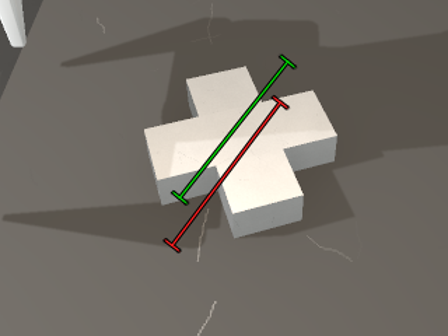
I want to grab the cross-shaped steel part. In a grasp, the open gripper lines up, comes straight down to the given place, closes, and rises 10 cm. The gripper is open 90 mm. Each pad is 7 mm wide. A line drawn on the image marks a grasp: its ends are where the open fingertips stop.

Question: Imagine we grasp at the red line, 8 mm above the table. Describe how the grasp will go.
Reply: It's held firmly, and lifts cleanly.
